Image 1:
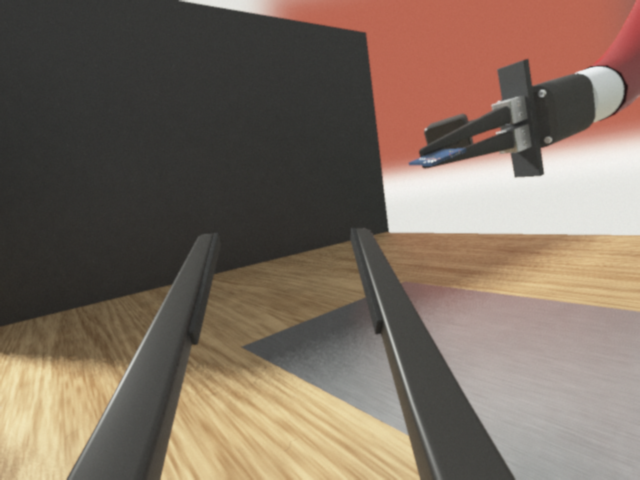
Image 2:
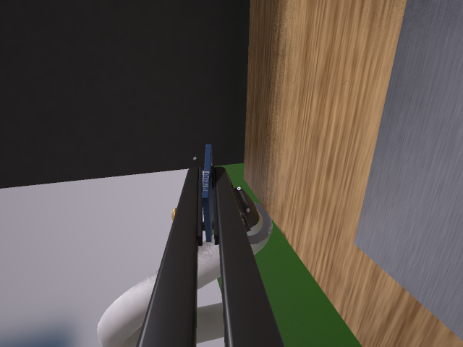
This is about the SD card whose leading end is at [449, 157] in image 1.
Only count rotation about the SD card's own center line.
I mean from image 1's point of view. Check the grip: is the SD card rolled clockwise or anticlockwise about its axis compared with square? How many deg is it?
4.2° anticlockwise
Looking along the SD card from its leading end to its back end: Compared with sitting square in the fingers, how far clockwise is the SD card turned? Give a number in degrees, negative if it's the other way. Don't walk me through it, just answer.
-4.2
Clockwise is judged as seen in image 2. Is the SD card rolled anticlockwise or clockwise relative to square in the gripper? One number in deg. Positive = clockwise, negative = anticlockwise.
4.2
